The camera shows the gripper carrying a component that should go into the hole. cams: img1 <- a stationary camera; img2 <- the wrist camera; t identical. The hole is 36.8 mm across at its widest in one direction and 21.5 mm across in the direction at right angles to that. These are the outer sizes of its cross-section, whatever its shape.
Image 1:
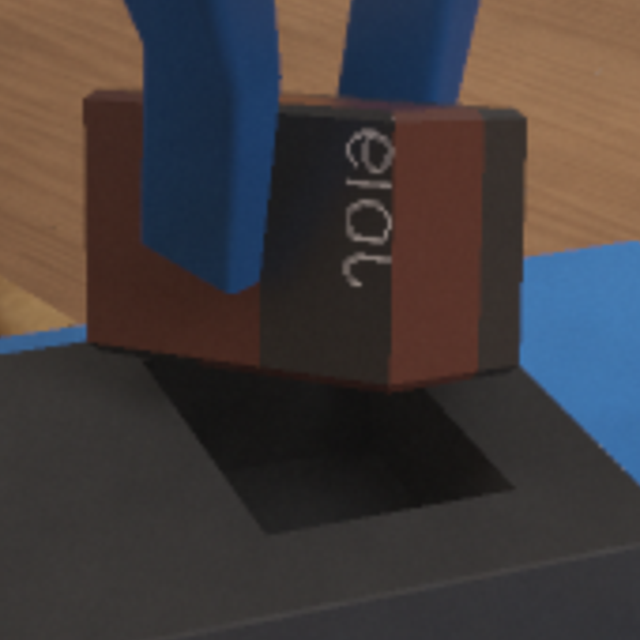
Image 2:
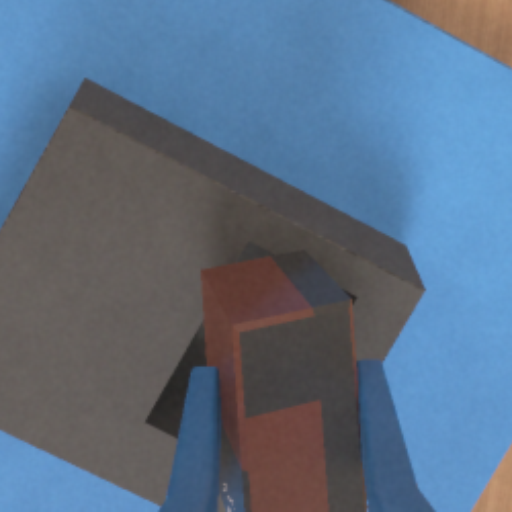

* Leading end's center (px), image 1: [302, 362]
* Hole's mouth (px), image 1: [320, 422]
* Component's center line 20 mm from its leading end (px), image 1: [303, 125]
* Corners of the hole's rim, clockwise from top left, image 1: [141, 360], [366, 324], [516, 489], [266, 536]
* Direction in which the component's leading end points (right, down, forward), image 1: [-0.04, 0.96, 0.28]
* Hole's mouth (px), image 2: [250, 359]
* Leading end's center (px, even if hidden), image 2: [259, 359]
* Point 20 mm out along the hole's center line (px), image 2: [255, 448]
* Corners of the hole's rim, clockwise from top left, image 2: [248, 240], [357, 297], [253, 475], [144, 422]
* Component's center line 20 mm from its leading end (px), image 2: [298, 426]
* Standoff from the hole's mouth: 4 mm
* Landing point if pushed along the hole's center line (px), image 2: [258, 343]
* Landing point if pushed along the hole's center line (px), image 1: [304, 408]

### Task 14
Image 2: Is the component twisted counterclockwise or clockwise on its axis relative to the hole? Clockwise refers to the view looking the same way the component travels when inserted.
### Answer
Counterclockwise

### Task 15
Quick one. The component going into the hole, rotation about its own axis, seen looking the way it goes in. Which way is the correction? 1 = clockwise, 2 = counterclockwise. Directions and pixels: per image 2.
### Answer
1

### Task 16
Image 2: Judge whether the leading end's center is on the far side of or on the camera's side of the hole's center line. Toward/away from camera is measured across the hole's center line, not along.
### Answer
Camera's side

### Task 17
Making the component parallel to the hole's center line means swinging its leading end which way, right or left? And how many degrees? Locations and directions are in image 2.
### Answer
Right, 14 deg

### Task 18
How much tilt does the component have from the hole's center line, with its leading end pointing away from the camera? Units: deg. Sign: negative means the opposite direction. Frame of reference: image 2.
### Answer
8

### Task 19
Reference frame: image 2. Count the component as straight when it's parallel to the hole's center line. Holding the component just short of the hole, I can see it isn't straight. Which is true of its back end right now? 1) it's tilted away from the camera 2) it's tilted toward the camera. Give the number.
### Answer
2

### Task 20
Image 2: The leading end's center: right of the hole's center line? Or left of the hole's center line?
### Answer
Right

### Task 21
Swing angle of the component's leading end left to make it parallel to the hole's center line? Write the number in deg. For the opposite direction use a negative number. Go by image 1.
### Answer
-3
